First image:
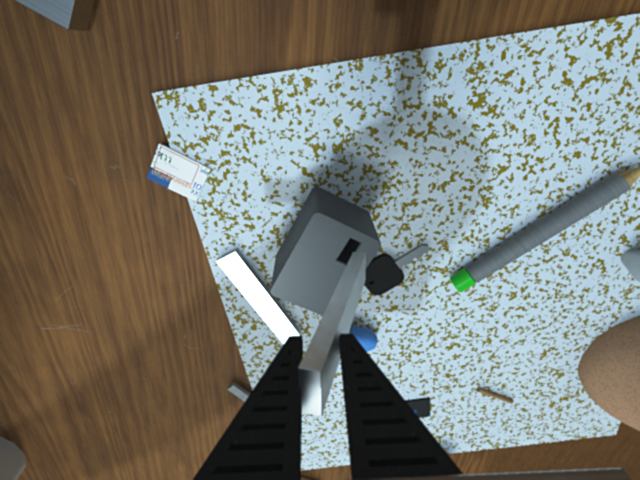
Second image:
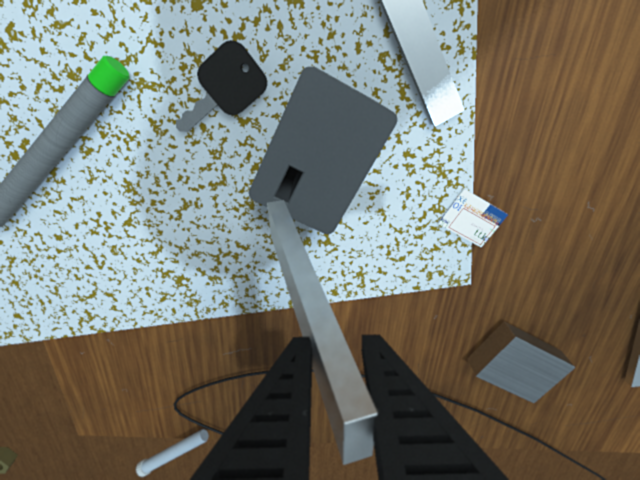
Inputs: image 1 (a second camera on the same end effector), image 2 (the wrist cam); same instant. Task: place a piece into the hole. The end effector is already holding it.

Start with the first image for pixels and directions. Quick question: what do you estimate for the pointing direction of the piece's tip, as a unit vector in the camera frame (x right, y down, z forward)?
[0.25, -0.33, 0.91]

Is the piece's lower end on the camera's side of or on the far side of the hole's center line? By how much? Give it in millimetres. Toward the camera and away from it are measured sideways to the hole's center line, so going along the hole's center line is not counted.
camera's side, 5.0 mm

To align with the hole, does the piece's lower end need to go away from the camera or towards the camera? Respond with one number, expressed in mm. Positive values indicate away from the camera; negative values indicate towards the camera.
5.0

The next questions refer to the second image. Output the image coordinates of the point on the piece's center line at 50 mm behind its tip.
[309, 306]

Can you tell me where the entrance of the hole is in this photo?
[288, 185]

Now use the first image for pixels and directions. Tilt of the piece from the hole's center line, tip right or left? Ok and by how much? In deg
right, 14°

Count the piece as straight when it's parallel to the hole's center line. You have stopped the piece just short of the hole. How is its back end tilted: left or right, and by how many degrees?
Left, 14°

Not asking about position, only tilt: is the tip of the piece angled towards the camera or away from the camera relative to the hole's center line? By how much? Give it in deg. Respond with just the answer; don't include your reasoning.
away, 11°

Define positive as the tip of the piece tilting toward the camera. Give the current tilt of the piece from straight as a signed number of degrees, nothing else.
-11

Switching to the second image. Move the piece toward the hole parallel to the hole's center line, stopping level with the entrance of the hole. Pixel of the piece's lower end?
[283, 197]

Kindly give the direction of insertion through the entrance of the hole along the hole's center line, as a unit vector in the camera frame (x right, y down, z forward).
[0.00, -0.43, 0.90]

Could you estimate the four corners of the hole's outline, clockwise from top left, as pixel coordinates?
[289, 166], [303, 173], [288, 203], [274, 196]

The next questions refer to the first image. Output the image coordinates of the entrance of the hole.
[348, 251]

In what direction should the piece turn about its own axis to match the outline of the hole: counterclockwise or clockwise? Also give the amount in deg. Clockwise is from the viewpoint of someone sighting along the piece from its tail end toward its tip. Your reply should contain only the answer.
clockwise, 30°

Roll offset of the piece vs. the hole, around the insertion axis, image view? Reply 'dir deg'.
ccw 30

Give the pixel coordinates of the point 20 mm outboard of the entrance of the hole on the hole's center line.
[352, 270]

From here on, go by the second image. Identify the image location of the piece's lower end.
[277, 218]

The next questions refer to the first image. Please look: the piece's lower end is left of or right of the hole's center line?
right

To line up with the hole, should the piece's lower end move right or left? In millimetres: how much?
left, 3.8 mm

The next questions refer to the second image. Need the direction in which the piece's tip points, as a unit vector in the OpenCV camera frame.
[-0.27, -0.53, 0.80]

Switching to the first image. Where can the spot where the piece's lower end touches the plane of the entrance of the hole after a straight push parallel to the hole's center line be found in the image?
[353, 242]

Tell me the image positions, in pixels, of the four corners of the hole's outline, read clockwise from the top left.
[350, 238], [360, 243], [346, 264], [336, 260]

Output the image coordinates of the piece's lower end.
[359, 266]

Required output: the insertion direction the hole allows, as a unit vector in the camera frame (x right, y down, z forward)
[-0.03, -0.46, 0.89]

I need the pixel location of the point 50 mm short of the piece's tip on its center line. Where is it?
[338, 319]

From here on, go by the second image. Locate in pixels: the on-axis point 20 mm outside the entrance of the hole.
[284, 200]
